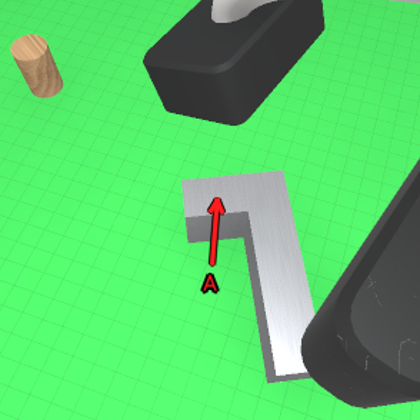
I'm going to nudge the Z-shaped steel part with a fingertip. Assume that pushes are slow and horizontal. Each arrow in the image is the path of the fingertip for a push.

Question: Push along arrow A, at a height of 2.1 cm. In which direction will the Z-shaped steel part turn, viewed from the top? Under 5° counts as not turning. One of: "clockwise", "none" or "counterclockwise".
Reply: clockwise

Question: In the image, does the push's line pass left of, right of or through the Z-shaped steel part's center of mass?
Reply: Left of it

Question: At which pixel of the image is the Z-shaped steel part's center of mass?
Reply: [275, 273]

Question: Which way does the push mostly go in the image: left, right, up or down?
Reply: up
